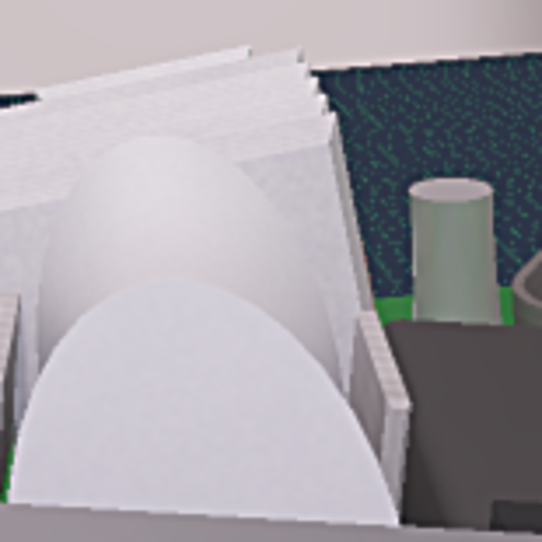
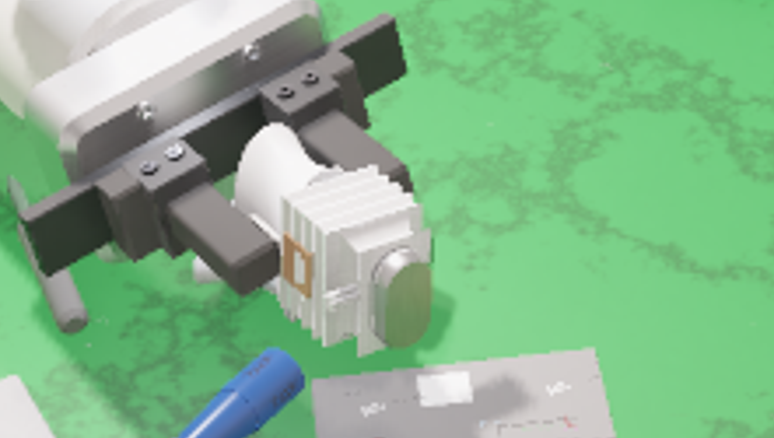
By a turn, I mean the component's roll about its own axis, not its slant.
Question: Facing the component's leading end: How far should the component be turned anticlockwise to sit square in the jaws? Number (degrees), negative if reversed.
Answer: 16

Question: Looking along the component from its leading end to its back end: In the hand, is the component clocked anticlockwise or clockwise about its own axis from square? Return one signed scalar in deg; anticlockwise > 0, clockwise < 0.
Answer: -16
